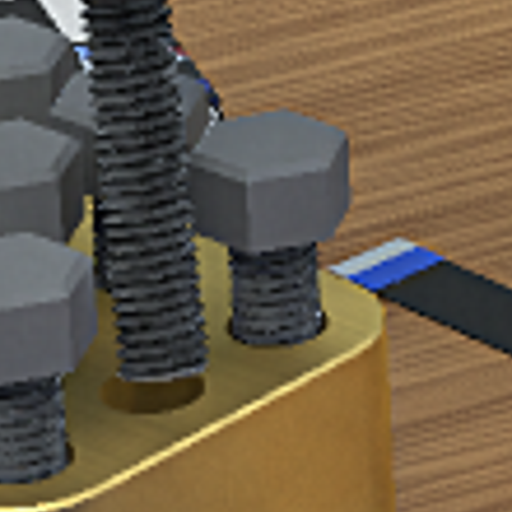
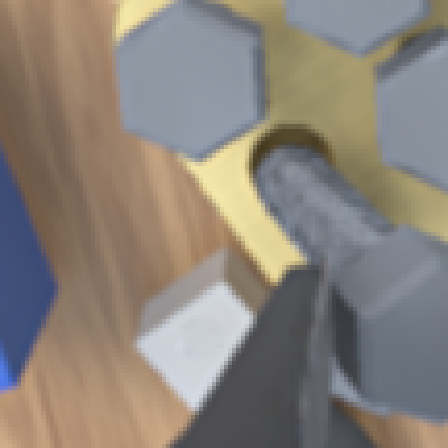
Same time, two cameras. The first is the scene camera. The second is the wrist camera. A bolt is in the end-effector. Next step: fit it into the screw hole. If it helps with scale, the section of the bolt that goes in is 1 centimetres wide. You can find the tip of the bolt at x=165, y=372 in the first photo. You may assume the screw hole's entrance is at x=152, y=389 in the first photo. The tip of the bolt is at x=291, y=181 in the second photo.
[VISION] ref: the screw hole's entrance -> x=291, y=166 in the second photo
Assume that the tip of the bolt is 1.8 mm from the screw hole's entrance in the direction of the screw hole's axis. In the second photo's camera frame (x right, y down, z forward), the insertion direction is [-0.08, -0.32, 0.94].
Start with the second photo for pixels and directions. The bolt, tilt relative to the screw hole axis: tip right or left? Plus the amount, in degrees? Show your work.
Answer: Tip at x=291, y=181
50 mm back along its center line: x=433, y=336
If it were straight, that would be at x=288, y=346
The difference has a component of 145.3 px right
At about 10.71 px/mm, that's 145.3 / 10.71 = 13.6 mm
Its tail end leans asin(13.6 / 50) = 16° that way, so its tip points left
Answer: Left, 16 degrees
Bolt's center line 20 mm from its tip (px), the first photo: x=145, y=188
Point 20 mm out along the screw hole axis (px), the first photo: x=141, y=220
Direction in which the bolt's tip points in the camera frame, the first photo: [0.09, 0.99, 0.10]
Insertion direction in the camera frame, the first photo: [-0.01, 0.94, 0.35]
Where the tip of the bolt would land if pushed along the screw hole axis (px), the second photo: x=291, y=177
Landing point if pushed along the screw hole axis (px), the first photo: x=166, y=387
